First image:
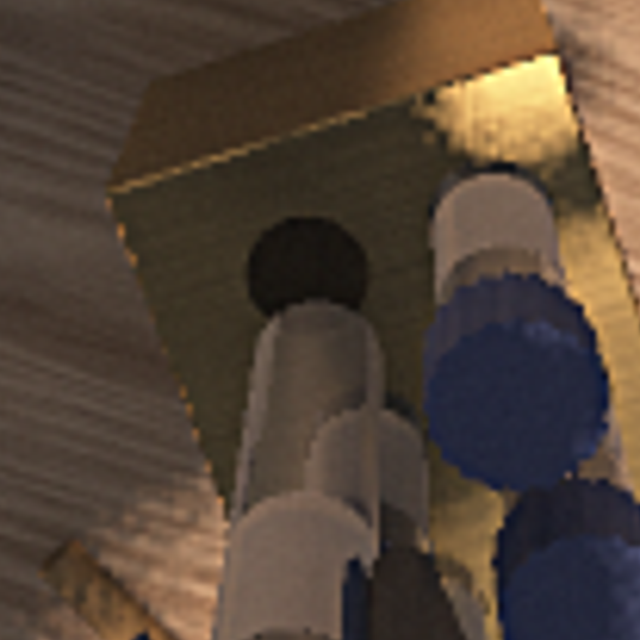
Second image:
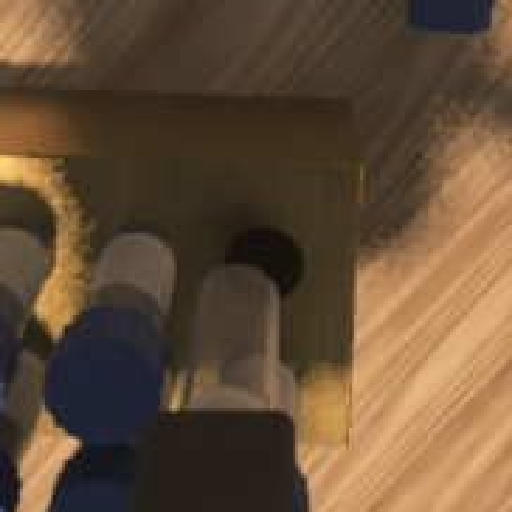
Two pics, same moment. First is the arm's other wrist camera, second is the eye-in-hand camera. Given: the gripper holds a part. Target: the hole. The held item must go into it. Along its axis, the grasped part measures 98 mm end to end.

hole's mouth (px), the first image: (307, 275)
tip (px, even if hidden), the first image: (318, 356)
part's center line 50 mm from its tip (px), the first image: (300, 572)
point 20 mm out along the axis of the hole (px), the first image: (300, 339)
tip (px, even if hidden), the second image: (238, 300)
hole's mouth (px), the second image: (263, 264)
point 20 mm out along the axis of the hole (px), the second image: (261, 307)
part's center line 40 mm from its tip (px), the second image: (228, 406)
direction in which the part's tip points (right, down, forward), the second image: [0.01, -0.25, 0.97]
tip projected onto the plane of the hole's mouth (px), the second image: (241, 266)
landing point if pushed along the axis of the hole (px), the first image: (323, 304)
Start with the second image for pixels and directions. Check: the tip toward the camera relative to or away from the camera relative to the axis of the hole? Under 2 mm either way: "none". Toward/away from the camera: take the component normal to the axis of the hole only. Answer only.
none
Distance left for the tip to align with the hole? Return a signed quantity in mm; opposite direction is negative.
-4
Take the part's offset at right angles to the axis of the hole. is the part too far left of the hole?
yes
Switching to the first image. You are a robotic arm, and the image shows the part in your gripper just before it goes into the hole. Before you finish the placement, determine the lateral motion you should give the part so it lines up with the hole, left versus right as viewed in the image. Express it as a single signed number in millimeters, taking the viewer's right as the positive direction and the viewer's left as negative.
-2 mm
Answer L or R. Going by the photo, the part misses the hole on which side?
R
